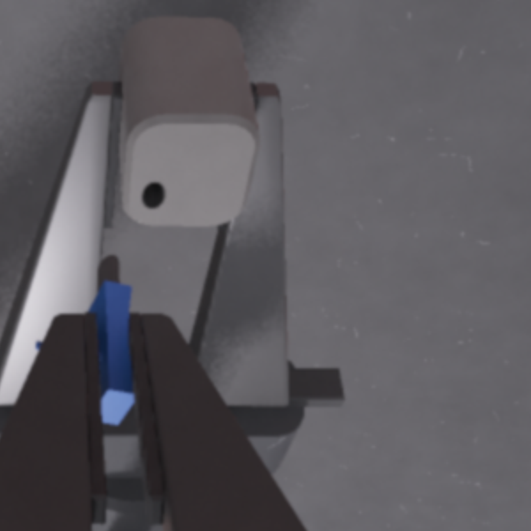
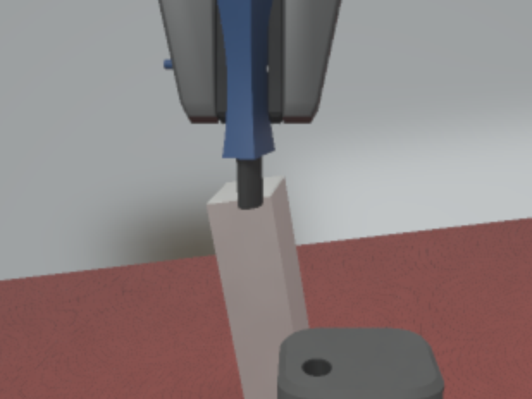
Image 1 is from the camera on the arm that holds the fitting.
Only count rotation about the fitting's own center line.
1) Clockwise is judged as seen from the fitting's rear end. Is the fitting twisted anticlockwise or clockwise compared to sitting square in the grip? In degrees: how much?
17.2° clockwise
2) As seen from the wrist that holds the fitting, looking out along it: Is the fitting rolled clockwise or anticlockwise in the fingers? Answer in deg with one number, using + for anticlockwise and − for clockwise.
-17.2
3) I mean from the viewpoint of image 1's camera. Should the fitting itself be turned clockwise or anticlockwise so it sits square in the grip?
Anticlockwise
